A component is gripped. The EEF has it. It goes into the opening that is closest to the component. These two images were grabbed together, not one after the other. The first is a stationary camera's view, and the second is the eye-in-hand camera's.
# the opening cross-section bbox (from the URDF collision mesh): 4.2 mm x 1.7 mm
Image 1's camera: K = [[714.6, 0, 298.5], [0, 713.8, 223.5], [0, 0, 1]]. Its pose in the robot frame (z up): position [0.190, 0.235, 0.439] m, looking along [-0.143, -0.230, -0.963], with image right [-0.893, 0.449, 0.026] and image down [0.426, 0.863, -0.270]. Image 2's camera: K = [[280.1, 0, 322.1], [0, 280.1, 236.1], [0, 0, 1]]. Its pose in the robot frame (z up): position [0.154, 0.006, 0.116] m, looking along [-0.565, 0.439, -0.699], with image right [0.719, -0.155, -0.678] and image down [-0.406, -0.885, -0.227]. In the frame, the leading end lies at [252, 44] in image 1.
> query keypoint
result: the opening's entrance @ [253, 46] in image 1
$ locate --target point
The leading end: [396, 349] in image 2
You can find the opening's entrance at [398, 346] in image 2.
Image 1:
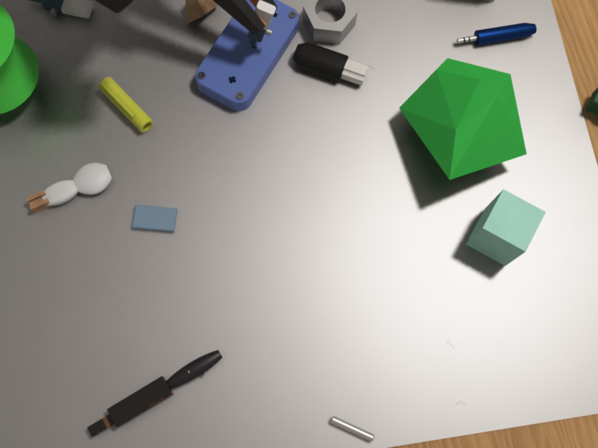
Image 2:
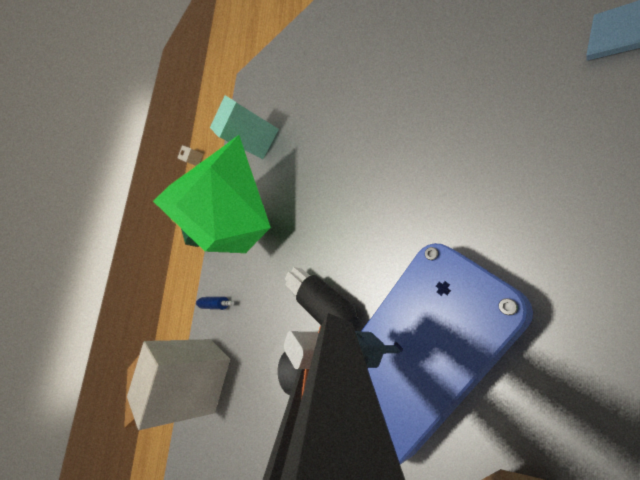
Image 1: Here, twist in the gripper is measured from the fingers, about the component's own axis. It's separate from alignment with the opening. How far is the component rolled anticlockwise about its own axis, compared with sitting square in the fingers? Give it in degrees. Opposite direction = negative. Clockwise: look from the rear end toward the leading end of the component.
13
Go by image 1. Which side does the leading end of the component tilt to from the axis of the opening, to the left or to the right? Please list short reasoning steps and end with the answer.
Leading end at [252, 44]
30 mm back along its center line: [261, 19]
If it were straight, that would be at [250, 19]
The difference has a component of 11.3 px to the right
At about 1.61 px/mm, that's 11.3 / 1.61 = 7.0 mm
Its rear end leans asin(7.0 / 30) = 13° that way, so its leading end points to the left
Final answer: left
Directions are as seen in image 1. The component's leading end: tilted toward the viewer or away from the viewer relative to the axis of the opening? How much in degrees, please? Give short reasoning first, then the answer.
Leading end at [252, 44]
30 mm back along its center line: [261, 19]
If it were straight, that would be at [250, 19]
The difference has a component of 0.1 px away from the viewer
At about 1.42 px/mm, that's 0.1 / 1.42 = 0.1 mm
Its rear end leans asin(0.1 / 30) = 0° that way
Final answer: 0°
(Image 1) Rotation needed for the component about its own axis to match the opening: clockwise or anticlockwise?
clockwise
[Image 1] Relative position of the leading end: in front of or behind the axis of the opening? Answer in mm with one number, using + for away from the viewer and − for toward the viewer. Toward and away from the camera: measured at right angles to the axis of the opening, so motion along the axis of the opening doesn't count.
0.6
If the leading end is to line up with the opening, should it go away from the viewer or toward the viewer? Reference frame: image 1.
toward
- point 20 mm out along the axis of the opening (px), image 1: [252, 30]
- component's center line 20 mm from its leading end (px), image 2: [355, 349]
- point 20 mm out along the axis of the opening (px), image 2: [368, 349]
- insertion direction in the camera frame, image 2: [0.68, 0.23, 0.70]
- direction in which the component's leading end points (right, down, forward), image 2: [0.83, 0.21, 0.52]
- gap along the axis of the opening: 2.6 mm
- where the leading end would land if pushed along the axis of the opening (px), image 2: [400, 348]
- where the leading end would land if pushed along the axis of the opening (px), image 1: [252, 46]
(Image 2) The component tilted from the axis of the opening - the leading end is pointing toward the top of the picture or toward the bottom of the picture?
down
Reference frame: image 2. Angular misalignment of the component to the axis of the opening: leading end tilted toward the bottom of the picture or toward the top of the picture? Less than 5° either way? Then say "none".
none
